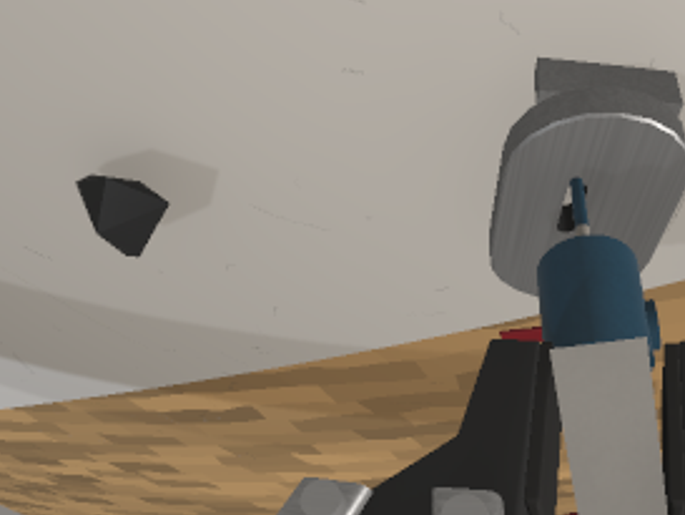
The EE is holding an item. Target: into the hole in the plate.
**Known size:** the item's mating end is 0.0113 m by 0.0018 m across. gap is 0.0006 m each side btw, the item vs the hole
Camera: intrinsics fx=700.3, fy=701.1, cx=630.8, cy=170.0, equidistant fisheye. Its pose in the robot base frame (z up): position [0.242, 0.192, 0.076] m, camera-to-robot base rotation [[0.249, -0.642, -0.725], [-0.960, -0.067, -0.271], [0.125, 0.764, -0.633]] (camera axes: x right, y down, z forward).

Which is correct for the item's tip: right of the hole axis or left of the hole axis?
right
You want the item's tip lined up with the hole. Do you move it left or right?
left
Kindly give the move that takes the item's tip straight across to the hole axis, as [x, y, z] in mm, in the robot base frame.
[-5.0, -0.2, 0.0]
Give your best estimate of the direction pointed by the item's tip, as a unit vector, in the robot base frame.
[0.04, 0.04, -1.00]
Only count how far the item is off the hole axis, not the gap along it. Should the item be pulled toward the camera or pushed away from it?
pushed
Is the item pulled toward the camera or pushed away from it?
pulled
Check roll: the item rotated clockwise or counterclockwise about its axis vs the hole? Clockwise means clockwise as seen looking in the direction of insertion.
counterclockwise
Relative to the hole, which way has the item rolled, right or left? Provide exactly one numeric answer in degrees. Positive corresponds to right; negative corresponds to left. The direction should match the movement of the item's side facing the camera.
-15
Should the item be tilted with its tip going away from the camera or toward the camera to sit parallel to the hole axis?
away
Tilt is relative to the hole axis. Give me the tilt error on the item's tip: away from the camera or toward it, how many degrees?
Toward the camera, 3°
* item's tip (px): (577, 199)
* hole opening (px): (571, 208)
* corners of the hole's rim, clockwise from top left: (569, 182), (589, 184), (573, 232), (555, 231)
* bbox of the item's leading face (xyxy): [569, 177, 585, 219]
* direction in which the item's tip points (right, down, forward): [-0.15, -0.79, 0.59]
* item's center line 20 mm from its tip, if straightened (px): (590, 321)
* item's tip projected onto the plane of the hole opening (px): (576, 188)
